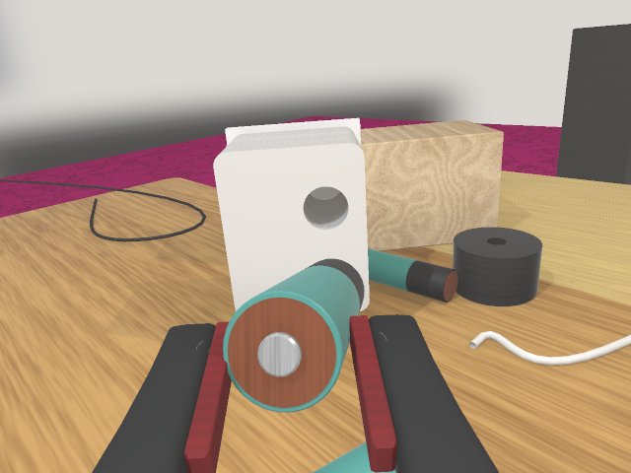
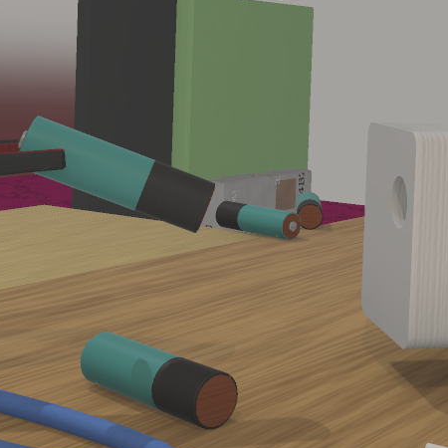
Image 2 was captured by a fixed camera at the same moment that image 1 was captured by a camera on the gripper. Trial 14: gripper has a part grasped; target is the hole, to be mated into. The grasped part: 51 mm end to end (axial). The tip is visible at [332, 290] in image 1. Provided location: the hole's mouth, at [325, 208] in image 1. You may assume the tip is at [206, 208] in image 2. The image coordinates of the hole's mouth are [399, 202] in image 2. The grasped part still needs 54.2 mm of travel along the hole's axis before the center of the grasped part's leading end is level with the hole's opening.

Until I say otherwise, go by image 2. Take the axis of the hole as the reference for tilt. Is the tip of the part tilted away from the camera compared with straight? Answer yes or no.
no
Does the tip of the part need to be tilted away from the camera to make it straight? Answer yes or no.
yes
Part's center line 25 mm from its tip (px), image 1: [314, 312]
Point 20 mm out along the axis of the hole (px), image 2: [330, 202]
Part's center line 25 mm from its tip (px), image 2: [117, 175]
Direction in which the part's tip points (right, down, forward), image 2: [0.92, 0.37, 0.15]
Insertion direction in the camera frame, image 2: [0.96, 0.03, 0.28]
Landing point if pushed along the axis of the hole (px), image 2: [398, 208]
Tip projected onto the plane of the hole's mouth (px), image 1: [326, 213]
